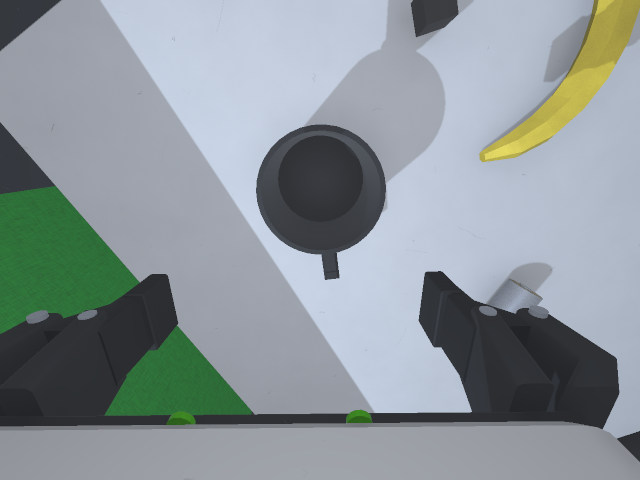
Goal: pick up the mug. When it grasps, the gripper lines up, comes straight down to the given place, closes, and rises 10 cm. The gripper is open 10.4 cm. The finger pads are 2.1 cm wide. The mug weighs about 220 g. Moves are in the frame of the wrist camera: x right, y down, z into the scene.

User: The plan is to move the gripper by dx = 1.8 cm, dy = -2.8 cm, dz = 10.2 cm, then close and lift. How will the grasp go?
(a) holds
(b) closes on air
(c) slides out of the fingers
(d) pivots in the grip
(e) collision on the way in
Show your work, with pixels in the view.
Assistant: Open fingertips: (265, 236) and (395, 235)
Their height above the table: 5.5 cm
Way in: clear.
The fingers overlap it by 2.5 cm from their tips.
Width at the pads: 5.6 cm
Once gripped, the pads press on it head-on.
Weight: about 220 g
Center of mass: (321, 191), 3.1 cm horizontally from the middle of where it's gripped
The pads can hold that.
Answer: a

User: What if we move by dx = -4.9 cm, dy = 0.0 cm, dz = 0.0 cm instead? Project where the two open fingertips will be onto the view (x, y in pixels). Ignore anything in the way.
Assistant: (57, 298) and (304, 296)
